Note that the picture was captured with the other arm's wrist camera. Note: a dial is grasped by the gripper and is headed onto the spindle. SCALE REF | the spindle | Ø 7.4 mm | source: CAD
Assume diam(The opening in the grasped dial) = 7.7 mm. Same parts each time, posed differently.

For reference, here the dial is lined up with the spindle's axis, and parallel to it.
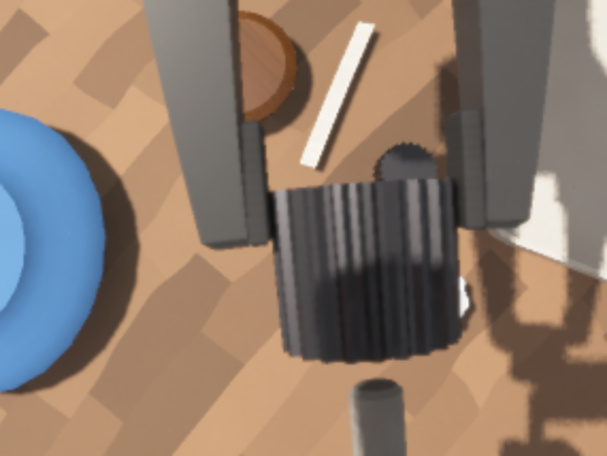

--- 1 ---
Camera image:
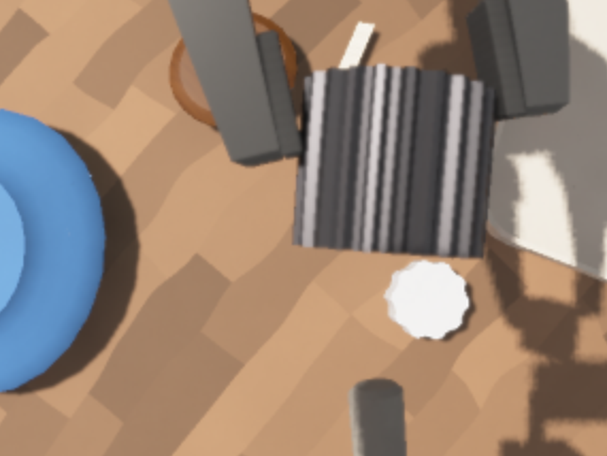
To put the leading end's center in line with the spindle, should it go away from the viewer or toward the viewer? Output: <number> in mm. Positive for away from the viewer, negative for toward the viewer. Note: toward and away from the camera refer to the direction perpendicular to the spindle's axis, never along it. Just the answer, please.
2.6
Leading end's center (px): (387, 249)
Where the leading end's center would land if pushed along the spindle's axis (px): (396, 389)

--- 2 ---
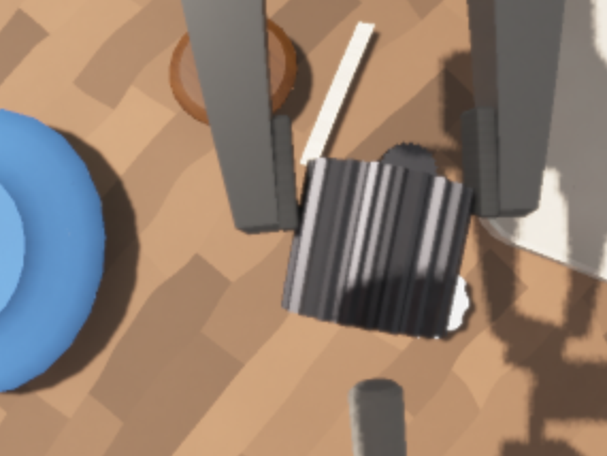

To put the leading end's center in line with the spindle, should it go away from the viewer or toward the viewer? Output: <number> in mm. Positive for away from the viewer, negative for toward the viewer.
-5.9
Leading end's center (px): (363, 319)
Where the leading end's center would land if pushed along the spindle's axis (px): (367, 372)

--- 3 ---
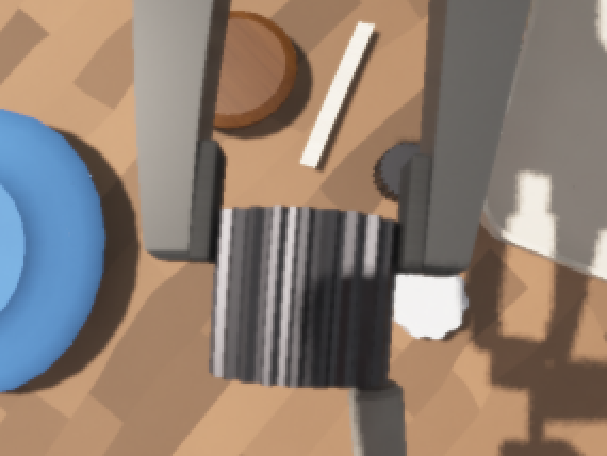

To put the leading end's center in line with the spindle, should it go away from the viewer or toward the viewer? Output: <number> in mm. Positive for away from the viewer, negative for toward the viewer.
1.3
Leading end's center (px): (298, 374)
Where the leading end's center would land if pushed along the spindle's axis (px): (300, 394)
